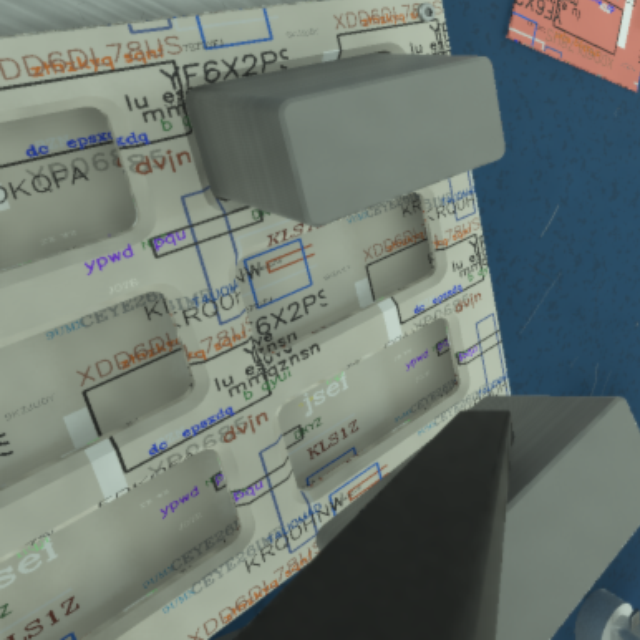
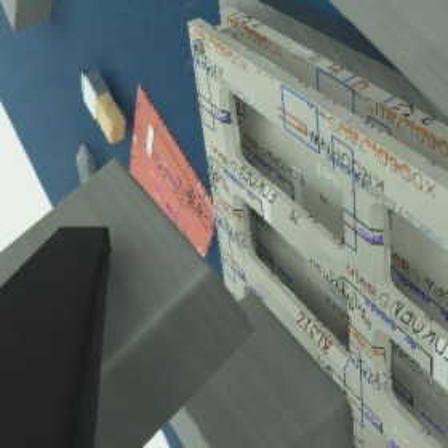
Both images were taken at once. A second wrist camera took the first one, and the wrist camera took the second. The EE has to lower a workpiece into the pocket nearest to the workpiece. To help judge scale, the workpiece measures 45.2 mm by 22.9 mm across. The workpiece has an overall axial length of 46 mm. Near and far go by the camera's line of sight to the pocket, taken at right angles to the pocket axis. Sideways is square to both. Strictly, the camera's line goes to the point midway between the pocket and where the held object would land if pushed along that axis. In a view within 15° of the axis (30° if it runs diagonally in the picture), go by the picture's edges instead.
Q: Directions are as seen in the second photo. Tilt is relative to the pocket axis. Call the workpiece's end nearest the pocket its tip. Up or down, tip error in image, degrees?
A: Up 13°
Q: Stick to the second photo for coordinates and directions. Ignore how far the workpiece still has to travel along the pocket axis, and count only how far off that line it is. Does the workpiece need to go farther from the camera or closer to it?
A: Farther from the camera, by 12 mm.
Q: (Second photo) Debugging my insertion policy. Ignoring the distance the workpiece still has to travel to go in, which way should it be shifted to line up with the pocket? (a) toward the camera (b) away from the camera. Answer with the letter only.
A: b
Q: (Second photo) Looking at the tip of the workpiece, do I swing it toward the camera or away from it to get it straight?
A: Away
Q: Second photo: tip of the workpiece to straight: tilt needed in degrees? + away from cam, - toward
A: +14°
